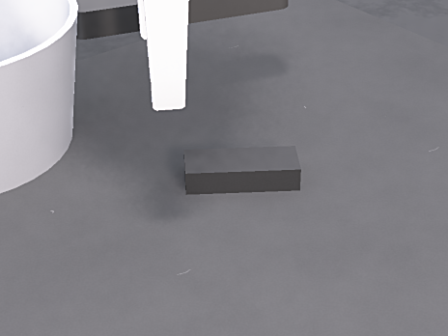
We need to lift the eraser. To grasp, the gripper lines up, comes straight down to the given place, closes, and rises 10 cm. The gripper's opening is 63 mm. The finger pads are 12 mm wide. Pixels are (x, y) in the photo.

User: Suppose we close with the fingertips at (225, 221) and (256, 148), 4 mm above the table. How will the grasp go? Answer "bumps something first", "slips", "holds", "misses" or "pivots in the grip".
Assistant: holds
